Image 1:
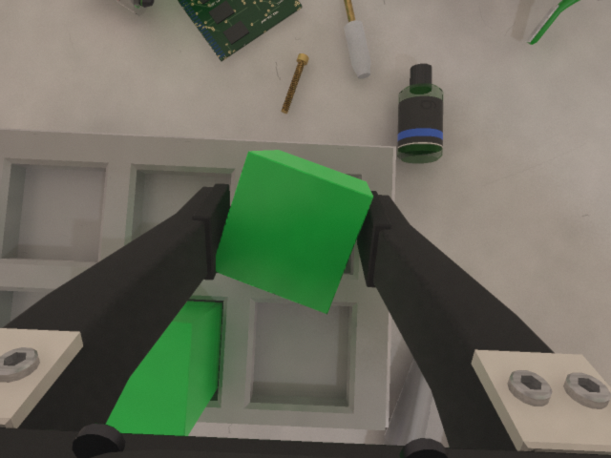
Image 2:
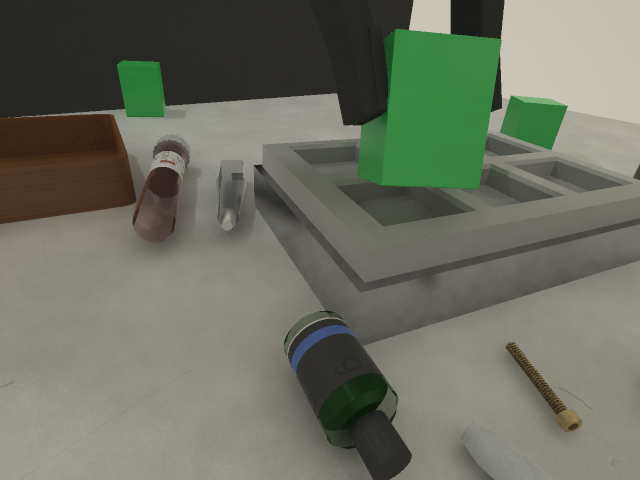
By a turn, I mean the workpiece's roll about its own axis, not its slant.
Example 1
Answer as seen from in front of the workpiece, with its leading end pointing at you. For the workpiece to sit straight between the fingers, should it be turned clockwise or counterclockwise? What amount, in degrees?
Clockwise, 17°

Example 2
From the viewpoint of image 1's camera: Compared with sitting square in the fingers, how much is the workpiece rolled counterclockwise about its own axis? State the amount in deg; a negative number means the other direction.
-17

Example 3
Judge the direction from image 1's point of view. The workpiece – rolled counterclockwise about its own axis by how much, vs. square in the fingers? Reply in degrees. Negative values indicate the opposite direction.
-17

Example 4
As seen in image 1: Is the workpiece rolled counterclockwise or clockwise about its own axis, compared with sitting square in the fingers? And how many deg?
Clockwise, 17°
